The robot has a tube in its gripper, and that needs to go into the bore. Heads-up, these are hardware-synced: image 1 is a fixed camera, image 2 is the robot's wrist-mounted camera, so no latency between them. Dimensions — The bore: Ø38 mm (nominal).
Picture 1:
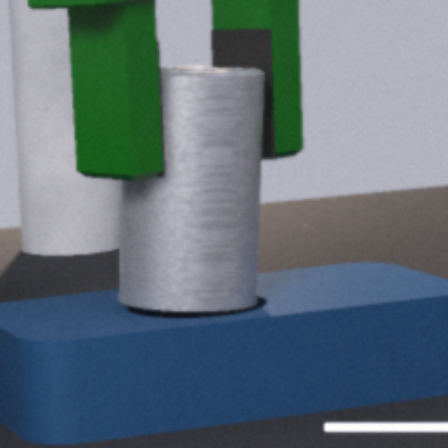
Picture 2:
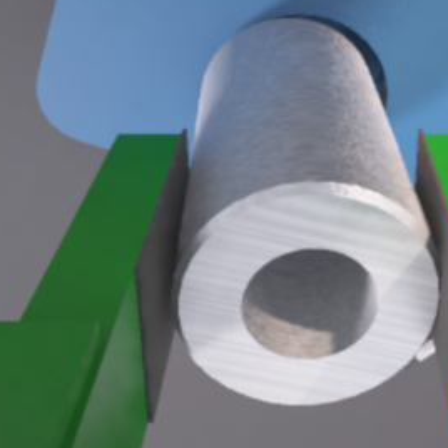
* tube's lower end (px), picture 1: (187, 300)
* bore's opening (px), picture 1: (196, 304)
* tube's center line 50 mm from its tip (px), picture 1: (192, 114)
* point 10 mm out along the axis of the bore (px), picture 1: (195, 268)
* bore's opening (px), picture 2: (301, 96)
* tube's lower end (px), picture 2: (287, 98)
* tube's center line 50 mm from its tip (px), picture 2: (303, 248)
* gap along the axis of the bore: 1 mm
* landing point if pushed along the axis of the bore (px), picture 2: (287, 95)
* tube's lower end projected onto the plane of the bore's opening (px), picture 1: (187, 306)

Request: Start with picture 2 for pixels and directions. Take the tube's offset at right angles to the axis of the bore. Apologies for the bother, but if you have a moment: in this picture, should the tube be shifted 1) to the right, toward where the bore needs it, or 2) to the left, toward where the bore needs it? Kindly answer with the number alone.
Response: 1

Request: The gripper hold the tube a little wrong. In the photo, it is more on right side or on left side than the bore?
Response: Left side

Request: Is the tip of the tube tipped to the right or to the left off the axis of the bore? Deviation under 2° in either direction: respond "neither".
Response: left

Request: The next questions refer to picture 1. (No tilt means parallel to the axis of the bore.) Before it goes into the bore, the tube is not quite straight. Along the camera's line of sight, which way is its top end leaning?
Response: Away from the camera

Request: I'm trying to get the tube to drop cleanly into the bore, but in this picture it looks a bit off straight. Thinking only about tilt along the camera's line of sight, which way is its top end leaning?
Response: Away from the camera
